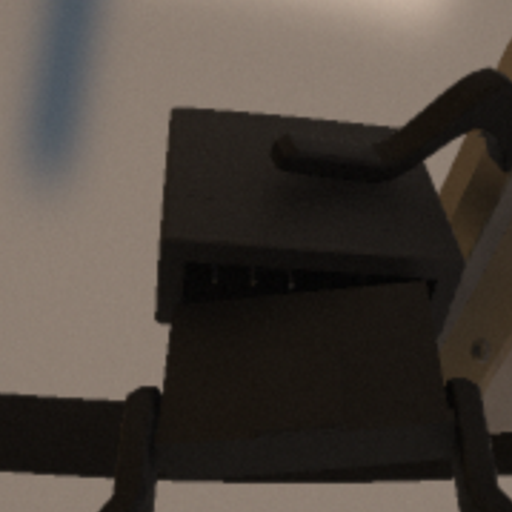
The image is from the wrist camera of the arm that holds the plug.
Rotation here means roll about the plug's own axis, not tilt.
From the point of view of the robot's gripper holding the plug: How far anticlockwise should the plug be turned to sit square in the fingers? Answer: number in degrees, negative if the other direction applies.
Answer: -6
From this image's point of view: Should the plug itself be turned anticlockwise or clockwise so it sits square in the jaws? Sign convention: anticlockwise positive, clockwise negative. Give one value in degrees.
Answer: -6
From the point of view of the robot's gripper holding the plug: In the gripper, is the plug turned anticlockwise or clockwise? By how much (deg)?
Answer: Anticlockwise, 6°
